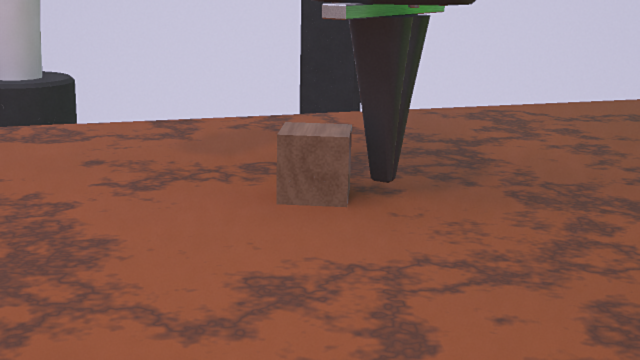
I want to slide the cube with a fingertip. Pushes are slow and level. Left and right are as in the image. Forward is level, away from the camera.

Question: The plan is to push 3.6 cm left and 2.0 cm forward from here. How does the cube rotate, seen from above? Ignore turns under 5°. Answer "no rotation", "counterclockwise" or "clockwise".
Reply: counterclockwise
